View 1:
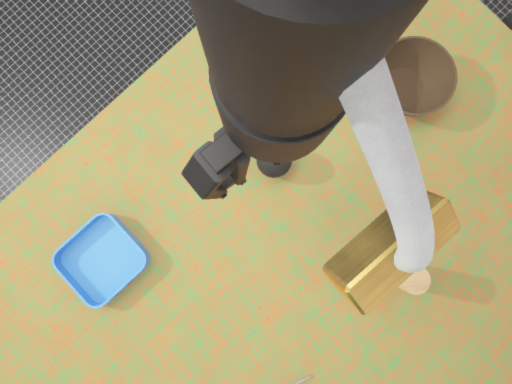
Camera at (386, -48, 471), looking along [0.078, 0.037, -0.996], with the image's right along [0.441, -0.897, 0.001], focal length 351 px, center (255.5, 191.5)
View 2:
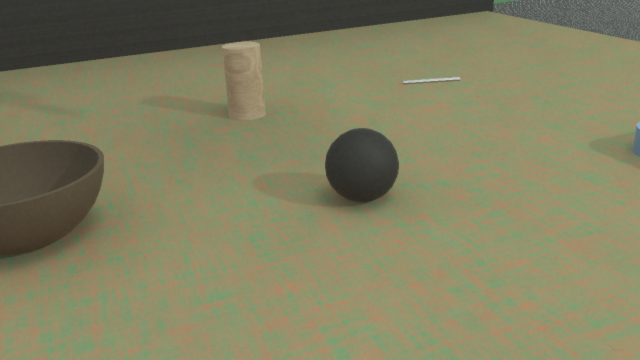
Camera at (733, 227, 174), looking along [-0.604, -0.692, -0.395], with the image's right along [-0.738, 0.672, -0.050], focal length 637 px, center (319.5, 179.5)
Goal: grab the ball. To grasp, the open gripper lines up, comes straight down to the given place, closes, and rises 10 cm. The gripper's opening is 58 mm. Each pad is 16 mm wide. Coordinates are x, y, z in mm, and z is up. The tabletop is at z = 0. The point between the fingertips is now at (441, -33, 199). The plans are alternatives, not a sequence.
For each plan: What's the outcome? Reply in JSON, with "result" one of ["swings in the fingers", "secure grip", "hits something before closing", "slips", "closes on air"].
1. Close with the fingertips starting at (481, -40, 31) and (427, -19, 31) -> {"result": "hits something before closing"}
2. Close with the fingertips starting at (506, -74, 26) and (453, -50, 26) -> {"result": "hits something before closing"}
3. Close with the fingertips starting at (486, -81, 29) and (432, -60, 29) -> {"result": "closes on air"}
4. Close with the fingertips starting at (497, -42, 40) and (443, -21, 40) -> {"result": "slips"}
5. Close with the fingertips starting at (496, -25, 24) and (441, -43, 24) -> {"result": "secure grip"}
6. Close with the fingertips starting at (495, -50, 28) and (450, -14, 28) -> {"result": "secure grip"}
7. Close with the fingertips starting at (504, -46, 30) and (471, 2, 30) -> {"result": "slips"}
